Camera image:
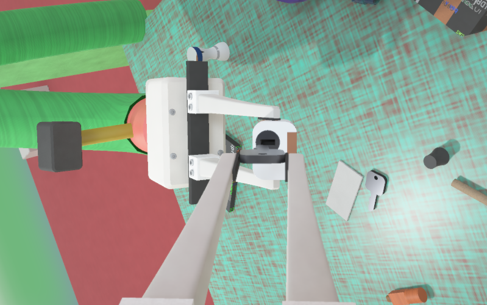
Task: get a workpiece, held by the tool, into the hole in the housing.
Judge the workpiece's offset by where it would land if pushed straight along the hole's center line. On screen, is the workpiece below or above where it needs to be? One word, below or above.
below
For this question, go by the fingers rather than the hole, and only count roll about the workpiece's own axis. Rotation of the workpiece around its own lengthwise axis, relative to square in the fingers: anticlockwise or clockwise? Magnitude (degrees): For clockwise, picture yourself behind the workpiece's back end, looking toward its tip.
0°
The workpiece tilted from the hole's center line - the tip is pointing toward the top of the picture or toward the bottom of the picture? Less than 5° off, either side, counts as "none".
none
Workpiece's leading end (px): (260, 147)
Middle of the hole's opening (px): (267, 142)
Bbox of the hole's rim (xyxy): [260, 139, 275, 145]
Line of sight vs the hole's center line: 6°
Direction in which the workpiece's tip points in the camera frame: [-0.05, -0.13, 0.99]
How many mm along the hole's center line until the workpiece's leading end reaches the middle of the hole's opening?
Can't tell exactly when looking along the axis: about 1 to 27 mm. A side view would settle it.
